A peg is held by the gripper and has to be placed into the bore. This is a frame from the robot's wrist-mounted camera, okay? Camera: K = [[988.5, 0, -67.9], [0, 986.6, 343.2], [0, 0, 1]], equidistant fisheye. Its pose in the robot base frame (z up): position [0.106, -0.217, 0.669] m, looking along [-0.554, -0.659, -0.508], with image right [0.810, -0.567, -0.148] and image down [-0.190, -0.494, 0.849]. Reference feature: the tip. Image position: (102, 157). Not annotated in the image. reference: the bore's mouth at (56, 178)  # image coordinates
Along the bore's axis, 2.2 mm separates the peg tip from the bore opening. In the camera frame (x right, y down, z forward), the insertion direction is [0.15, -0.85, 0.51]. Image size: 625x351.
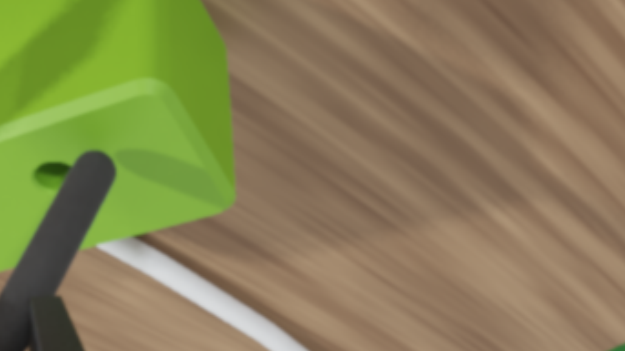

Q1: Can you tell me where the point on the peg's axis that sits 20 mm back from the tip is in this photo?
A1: (53, 246)
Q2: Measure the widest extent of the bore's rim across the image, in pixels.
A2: 44
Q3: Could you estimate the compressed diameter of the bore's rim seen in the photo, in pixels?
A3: 29
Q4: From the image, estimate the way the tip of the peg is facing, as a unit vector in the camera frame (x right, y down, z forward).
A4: [0.45, -0.76, 0.46]
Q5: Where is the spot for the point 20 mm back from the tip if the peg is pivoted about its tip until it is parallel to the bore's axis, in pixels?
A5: (95, 258)
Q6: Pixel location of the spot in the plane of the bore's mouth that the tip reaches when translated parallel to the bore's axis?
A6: (102, 147)
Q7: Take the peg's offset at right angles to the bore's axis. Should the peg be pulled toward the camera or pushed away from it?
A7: pushed
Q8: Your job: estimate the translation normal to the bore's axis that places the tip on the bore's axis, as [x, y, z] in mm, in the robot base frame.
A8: [-10.6, -3.5, 0.0]
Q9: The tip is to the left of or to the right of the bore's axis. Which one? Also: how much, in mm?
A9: 7 mm right
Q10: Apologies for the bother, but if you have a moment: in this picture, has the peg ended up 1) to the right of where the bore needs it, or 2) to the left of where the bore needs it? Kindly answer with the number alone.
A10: 1
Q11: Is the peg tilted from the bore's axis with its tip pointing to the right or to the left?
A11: Right
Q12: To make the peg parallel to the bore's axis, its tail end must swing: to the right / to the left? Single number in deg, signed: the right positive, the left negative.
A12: 18
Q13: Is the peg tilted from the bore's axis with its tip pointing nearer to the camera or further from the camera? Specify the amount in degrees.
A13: 1° further
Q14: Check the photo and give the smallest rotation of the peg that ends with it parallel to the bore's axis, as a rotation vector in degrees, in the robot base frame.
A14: [11, 15, 0]
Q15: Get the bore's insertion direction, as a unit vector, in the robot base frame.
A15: [0.00, 0.00, -1.00]
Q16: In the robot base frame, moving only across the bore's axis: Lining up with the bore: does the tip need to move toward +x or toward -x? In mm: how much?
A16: 11 mm -x
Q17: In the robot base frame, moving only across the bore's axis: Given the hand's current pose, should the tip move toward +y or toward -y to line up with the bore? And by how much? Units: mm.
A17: 4 mm -y
